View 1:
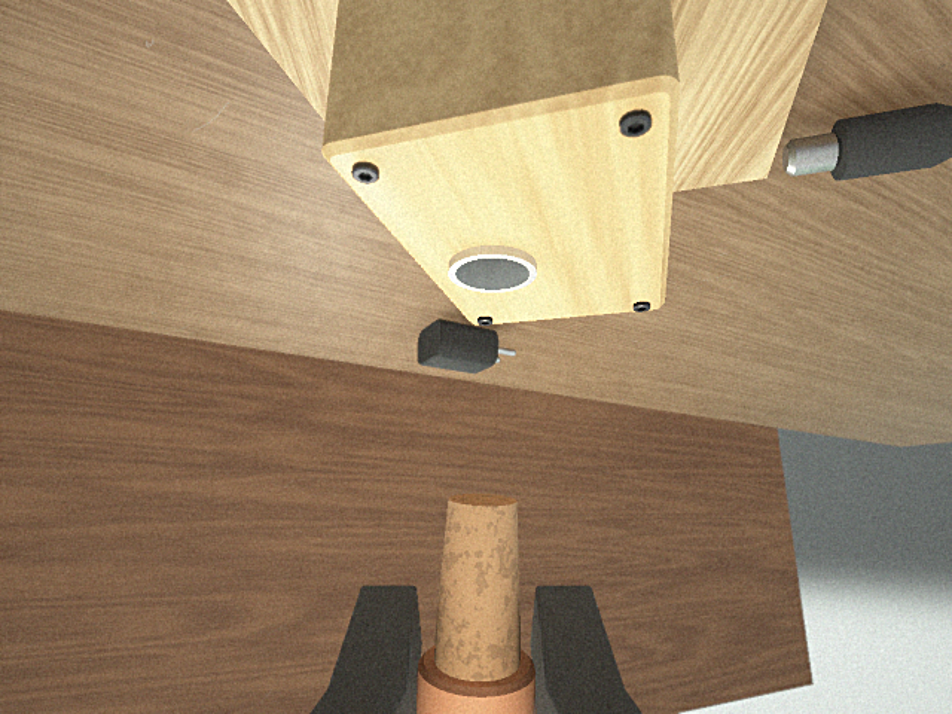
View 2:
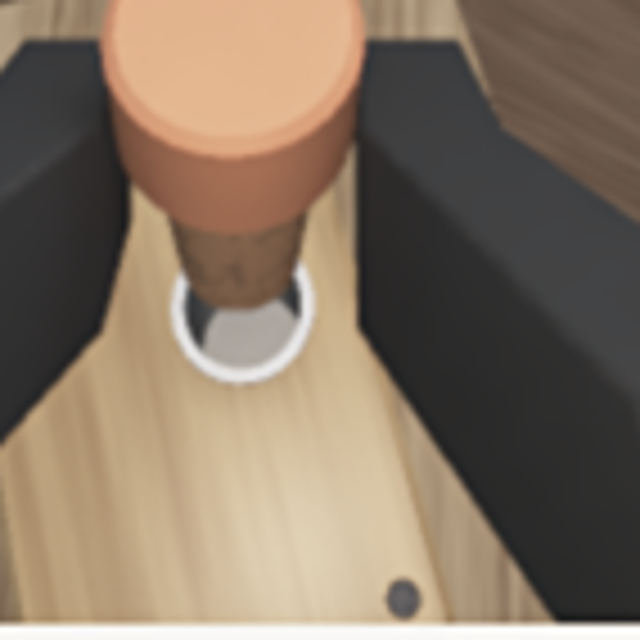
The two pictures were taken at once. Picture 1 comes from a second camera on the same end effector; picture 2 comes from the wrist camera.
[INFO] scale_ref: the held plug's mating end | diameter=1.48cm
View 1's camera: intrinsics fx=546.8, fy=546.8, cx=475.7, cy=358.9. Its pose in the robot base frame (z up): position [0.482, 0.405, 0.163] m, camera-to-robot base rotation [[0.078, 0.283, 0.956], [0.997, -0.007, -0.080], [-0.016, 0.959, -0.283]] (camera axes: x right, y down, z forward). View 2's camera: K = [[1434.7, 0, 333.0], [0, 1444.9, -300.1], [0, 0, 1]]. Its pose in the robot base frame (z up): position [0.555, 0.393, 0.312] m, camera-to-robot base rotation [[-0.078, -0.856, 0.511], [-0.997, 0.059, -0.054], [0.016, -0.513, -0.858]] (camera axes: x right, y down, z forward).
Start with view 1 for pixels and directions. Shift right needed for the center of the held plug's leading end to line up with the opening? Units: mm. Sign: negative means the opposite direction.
1
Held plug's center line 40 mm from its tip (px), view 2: (234,48)
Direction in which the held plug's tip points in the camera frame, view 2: [-0.04, 0.68, 0.73]
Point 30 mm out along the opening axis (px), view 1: (491,419)
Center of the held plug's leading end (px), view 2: (239,249)

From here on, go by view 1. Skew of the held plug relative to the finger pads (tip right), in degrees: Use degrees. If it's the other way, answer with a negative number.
2
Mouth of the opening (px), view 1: (492,274)
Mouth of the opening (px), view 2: (242,304)
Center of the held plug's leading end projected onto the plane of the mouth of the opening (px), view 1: (485,272)

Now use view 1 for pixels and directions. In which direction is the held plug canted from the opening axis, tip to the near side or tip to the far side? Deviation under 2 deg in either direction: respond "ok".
Near side

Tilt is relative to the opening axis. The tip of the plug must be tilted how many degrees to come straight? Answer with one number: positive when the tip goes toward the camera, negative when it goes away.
-12°
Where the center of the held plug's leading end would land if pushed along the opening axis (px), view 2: (253,315)
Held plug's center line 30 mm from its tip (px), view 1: (476,673)
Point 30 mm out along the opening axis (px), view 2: (232,262)
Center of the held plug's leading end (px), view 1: (482,499)
